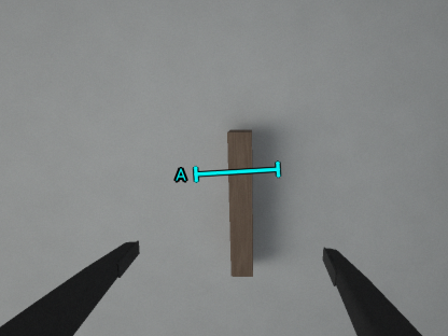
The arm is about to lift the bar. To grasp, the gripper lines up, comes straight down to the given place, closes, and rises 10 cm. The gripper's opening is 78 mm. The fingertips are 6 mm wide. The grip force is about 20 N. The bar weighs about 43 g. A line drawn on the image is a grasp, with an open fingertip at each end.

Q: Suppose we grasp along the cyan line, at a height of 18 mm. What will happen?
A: It's held firmly, and lifts cleanly.
